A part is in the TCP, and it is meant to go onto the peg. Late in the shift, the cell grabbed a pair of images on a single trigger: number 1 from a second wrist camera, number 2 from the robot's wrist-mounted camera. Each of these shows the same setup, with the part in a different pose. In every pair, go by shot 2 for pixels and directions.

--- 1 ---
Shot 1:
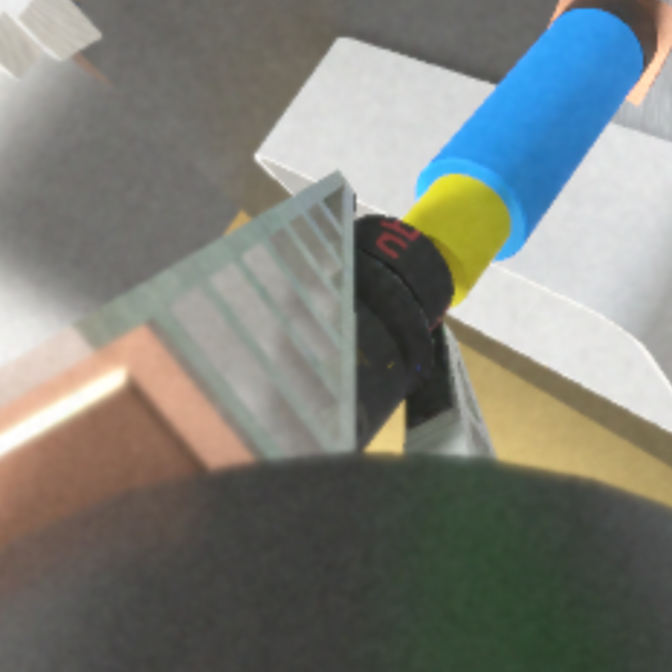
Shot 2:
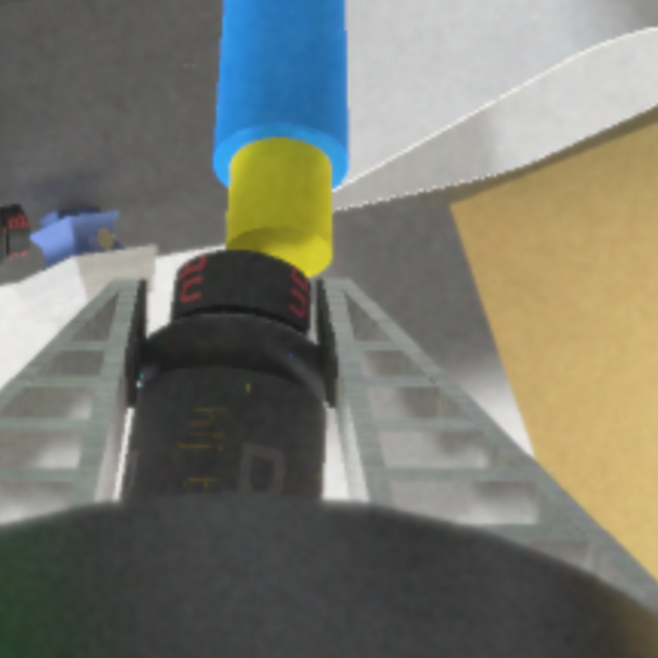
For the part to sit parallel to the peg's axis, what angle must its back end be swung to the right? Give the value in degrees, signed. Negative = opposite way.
+2.8
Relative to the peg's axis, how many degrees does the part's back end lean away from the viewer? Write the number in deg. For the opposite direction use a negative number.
-0.3
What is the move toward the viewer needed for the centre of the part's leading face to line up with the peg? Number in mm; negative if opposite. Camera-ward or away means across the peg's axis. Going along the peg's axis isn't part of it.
-2.6
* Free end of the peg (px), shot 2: (278, 255)
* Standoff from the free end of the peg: 7.5 mm

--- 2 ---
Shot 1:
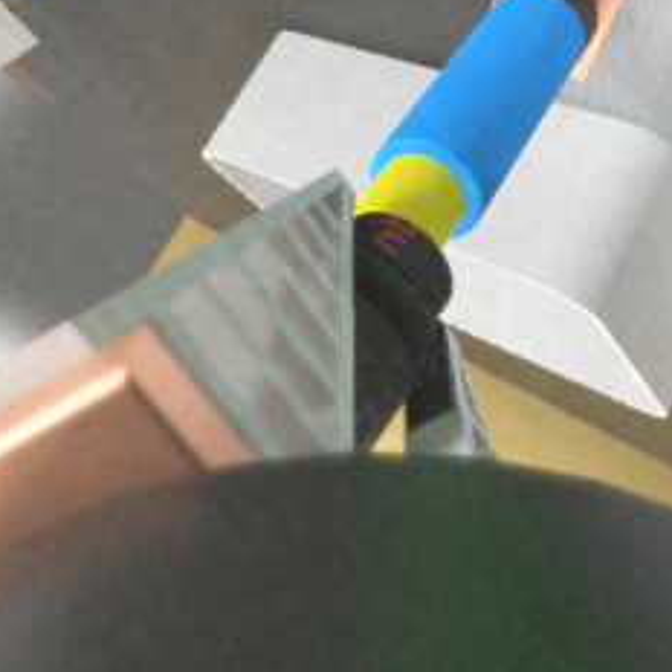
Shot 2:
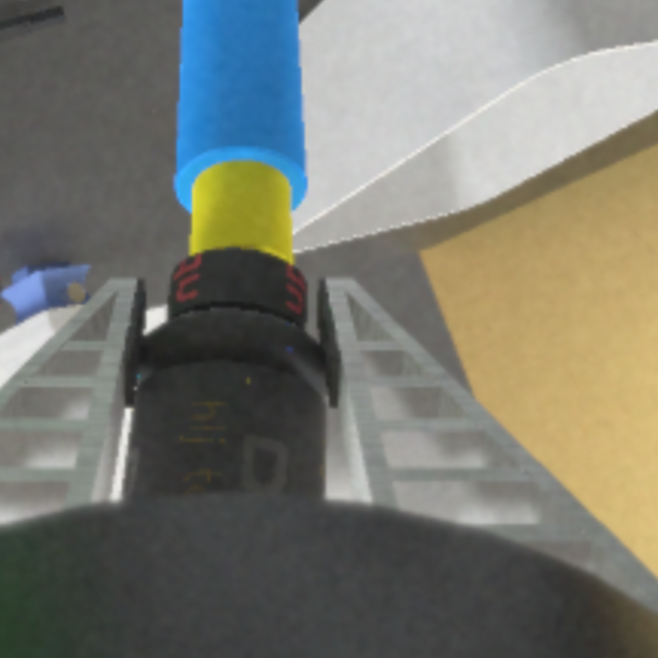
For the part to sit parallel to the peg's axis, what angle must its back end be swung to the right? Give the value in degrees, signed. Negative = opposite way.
+3.8
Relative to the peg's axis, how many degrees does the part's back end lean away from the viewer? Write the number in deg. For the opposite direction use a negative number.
+0.9
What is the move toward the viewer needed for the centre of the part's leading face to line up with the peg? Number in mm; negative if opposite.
-7.8
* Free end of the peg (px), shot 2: (242, 273)
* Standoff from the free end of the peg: 7.4 mm

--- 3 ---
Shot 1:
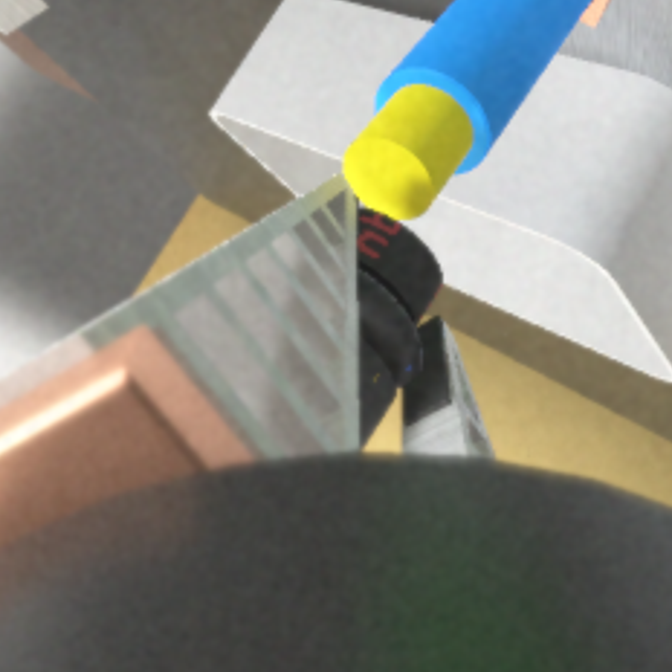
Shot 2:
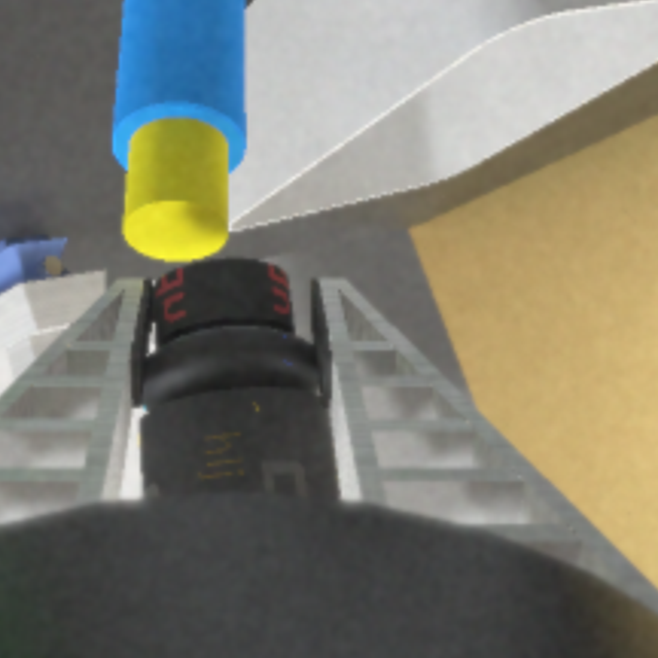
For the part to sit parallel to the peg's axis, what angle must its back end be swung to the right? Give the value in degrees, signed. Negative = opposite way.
-6.1
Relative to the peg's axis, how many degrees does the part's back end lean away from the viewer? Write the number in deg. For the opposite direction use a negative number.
+9.4
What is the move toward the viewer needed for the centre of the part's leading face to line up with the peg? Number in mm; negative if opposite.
-1.8
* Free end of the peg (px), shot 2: (176, 231)
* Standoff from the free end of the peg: 11.6 mm

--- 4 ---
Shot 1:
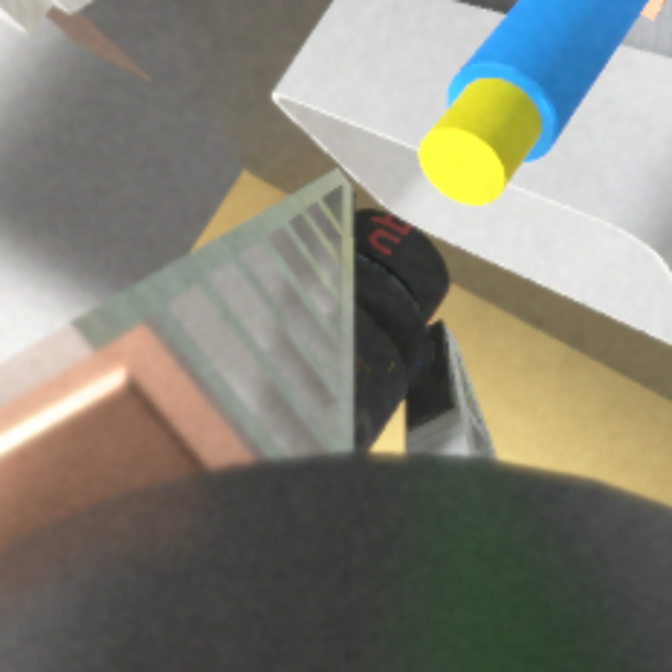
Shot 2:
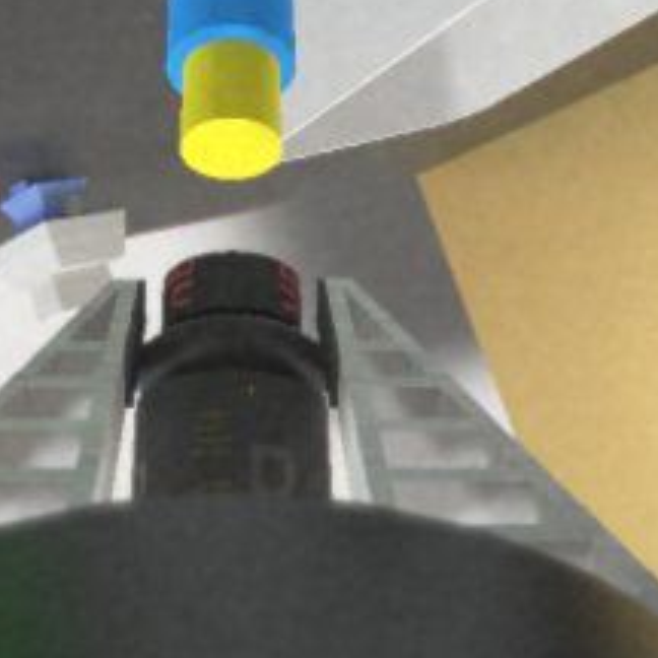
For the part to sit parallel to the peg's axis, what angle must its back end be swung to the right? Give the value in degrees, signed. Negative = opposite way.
0.0
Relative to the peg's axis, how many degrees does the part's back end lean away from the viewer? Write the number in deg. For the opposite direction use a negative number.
0.0
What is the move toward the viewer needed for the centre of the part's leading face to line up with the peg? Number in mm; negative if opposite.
0.0
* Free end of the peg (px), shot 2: (231, 149)
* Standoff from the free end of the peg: 27.3 mm

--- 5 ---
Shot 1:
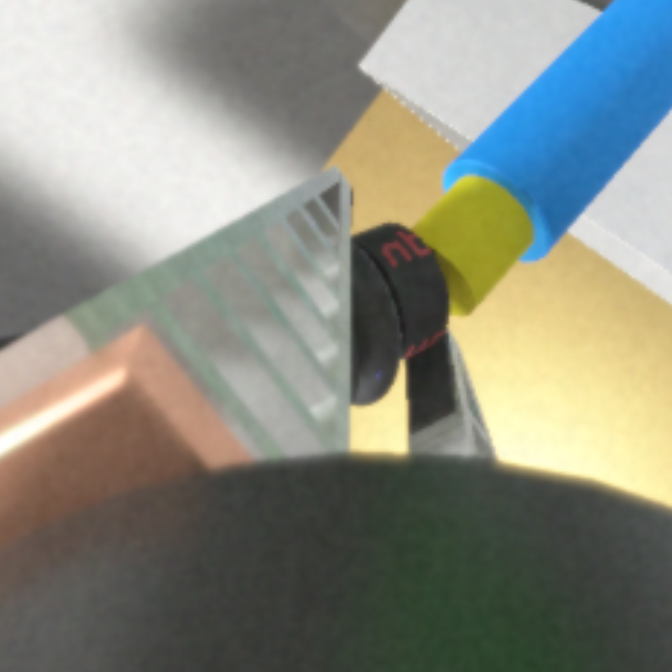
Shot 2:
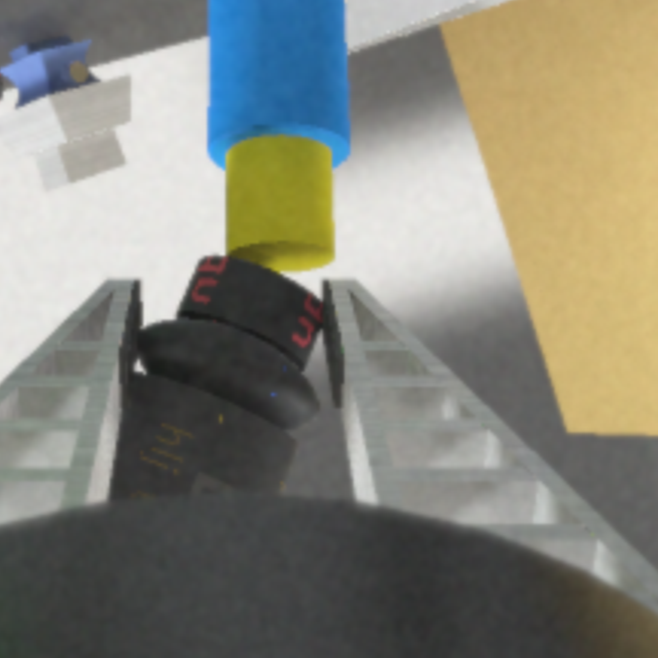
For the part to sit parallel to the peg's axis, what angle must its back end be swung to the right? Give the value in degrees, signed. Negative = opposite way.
+21.8
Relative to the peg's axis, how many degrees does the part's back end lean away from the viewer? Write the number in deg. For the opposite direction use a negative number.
-2.1
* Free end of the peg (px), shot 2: (280, 258)
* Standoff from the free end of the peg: 4.8 mm

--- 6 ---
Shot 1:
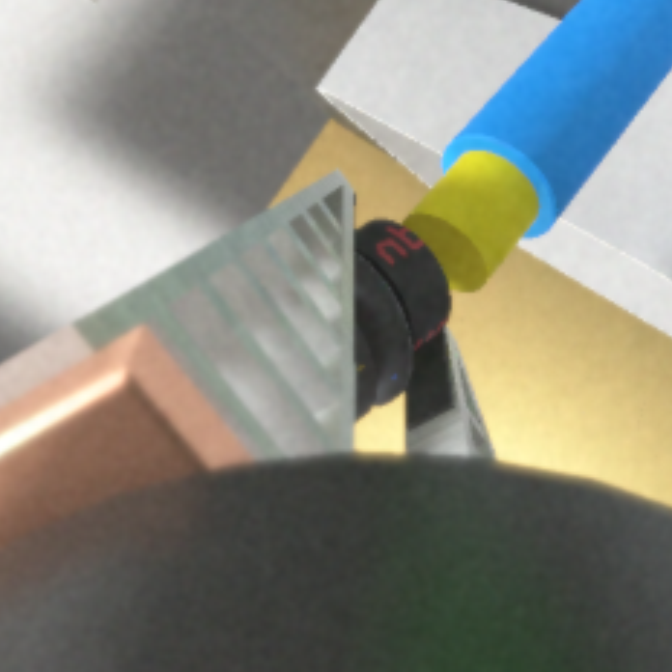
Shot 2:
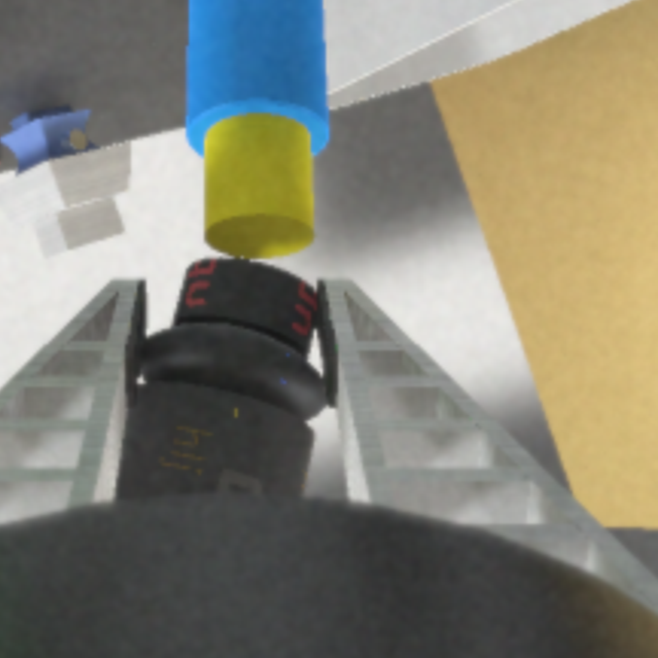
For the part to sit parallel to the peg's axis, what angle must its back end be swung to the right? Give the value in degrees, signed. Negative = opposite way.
+13.2
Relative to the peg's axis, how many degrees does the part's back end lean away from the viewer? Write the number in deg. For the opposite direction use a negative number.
+0.3
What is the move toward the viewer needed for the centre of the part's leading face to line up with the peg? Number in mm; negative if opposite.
+4.0
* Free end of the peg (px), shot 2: (259, 237)
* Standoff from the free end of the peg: 6.8 mm
